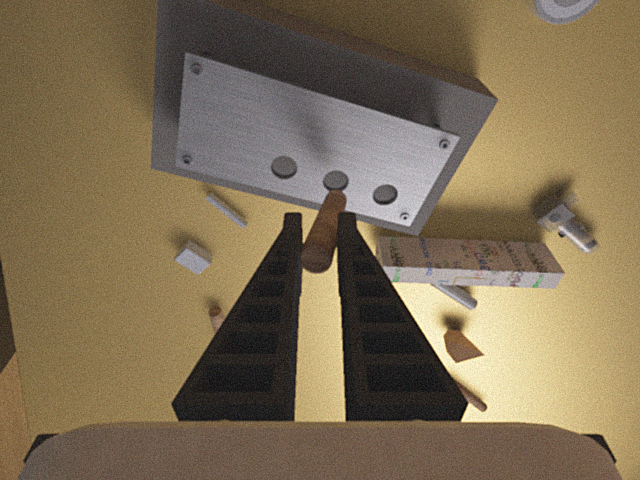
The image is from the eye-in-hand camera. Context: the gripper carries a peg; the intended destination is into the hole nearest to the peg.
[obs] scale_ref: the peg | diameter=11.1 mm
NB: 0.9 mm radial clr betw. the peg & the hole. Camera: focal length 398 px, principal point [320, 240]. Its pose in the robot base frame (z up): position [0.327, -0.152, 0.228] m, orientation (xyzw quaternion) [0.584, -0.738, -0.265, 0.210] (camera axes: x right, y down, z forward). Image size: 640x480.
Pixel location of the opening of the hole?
[335, 181]
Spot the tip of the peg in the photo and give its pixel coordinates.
[336, 200]
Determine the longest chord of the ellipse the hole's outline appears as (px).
25
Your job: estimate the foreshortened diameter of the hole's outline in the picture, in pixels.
21
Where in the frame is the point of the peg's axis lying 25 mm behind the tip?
[331, 213]
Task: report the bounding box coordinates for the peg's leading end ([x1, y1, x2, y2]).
[326, 191, 345, 209]
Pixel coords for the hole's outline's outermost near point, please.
[335, 170]
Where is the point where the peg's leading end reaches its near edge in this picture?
[335, 191]
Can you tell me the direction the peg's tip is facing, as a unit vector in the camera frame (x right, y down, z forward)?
[0.12, -0.34, 0.93]
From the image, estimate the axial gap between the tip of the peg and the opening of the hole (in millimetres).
12.3
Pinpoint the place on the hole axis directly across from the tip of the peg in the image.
[336, 194]
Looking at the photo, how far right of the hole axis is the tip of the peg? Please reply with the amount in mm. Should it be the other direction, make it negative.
-0.4
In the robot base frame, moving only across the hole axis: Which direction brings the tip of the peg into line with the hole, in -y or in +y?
-y
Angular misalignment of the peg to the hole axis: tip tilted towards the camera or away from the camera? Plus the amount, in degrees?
20° away
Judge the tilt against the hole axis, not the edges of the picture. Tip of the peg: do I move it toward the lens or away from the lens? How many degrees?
Toward the lens, 20°
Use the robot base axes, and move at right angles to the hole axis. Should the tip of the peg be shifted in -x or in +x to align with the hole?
+x
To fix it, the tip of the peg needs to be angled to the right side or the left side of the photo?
It needs to be angled to the left side.
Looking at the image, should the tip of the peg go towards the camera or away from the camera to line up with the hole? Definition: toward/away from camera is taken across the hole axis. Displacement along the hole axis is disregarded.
towards
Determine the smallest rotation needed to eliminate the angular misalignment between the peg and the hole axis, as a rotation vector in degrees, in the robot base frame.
[2, -21, 0]
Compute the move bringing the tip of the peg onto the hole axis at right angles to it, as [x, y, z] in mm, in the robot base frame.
[3.0, -0.8, 0.0]
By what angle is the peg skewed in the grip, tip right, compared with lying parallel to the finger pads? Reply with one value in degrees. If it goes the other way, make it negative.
7
